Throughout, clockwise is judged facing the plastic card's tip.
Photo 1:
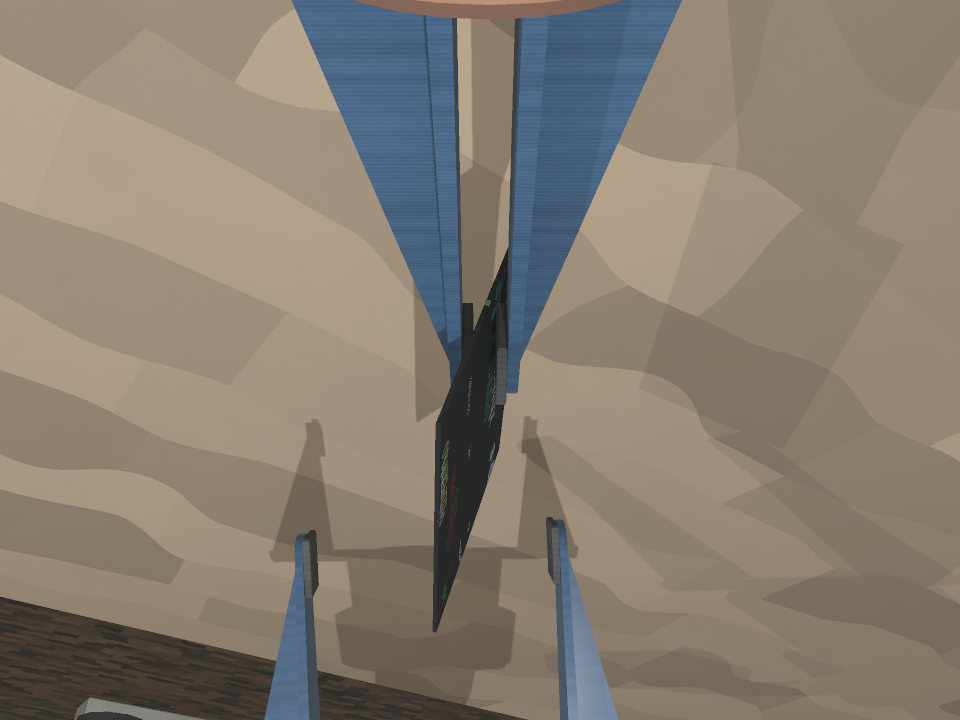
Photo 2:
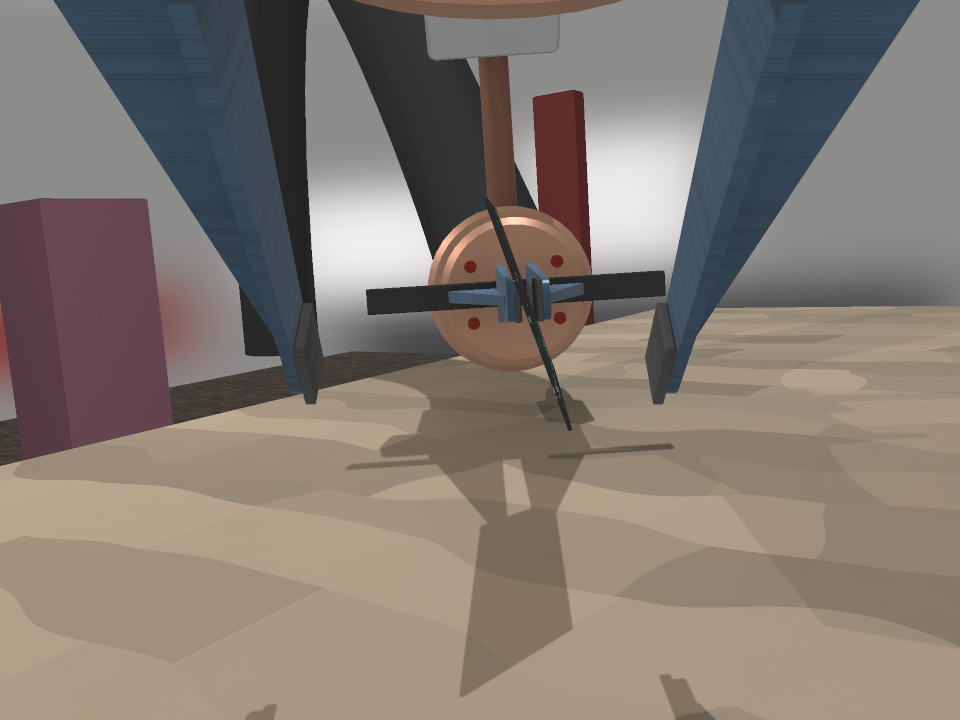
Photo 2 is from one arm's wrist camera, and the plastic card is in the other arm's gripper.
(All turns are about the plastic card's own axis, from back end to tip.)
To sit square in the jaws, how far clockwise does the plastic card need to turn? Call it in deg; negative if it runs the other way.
17
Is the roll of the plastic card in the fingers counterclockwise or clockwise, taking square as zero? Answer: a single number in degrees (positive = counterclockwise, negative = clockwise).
17
